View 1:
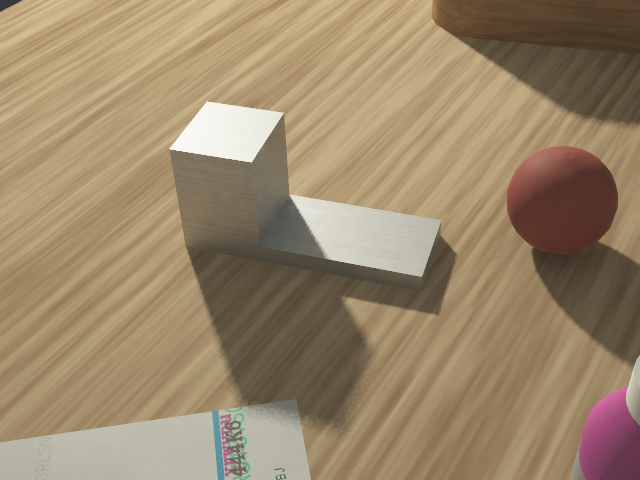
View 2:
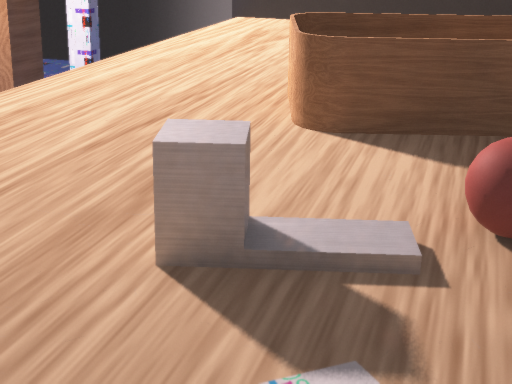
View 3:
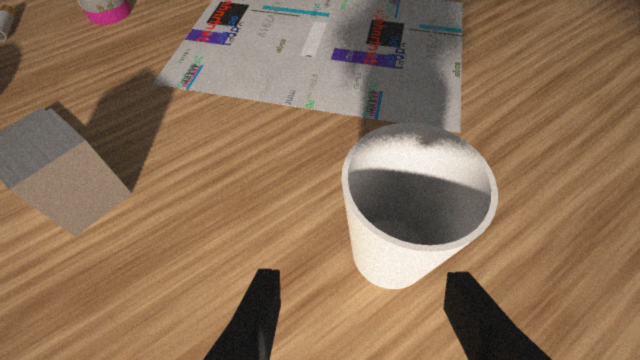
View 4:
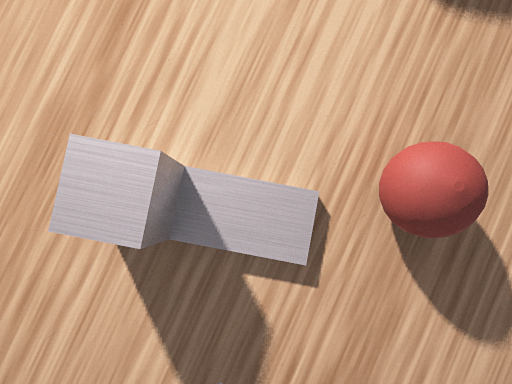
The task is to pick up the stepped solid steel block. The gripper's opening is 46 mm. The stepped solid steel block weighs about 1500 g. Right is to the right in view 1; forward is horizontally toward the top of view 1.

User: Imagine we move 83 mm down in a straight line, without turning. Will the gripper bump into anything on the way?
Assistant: No
